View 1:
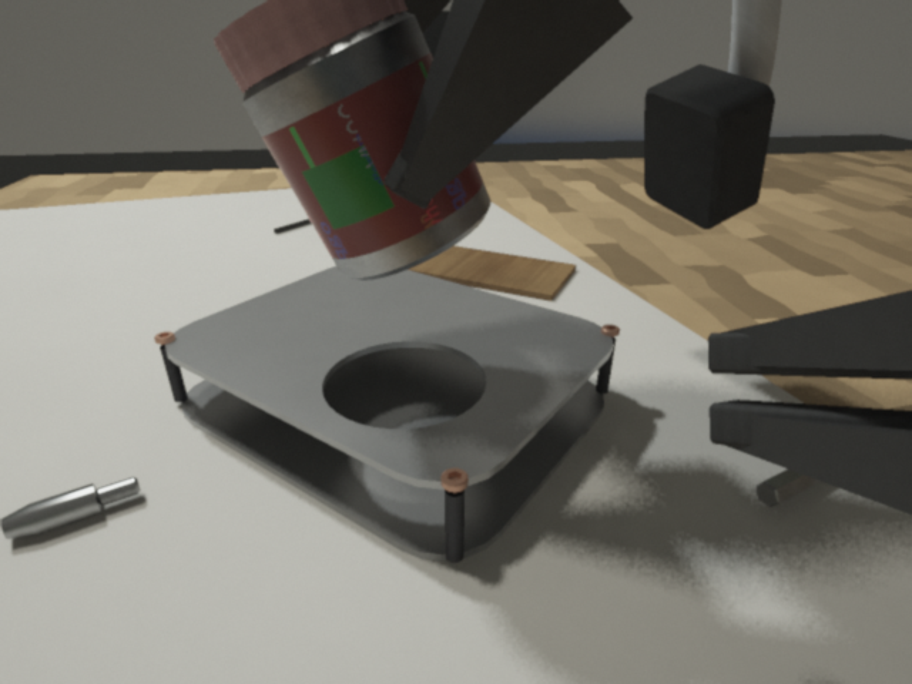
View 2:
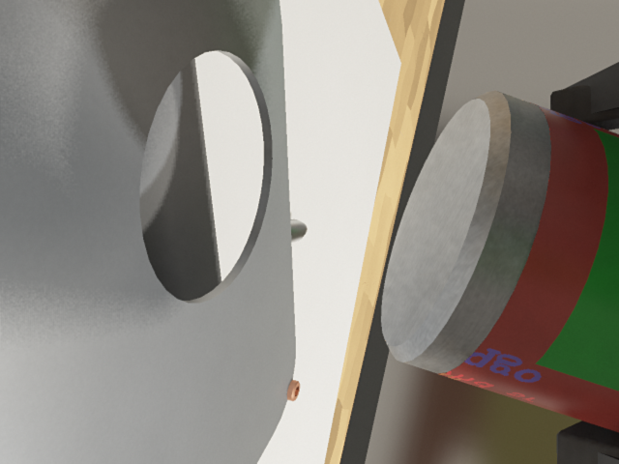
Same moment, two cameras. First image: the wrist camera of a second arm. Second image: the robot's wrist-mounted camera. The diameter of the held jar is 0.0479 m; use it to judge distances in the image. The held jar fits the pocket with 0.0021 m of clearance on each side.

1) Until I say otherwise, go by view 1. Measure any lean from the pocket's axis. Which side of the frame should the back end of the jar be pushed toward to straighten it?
Right
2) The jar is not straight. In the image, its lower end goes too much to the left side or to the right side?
right
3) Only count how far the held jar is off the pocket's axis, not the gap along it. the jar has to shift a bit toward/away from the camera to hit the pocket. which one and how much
toward, 4.2 mm
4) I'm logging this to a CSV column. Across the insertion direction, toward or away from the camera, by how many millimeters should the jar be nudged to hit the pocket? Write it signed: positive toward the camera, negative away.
4.2
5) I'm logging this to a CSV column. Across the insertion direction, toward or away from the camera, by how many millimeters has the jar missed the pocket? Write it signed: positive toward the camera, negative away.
-4.2
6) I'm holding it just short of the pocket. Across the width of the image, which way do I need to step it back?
To the left.
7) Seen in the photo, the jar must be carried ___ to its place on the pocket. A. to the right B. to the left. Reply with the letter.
B
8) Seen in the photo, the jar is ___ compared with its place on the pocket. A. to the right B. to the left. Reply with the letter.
A
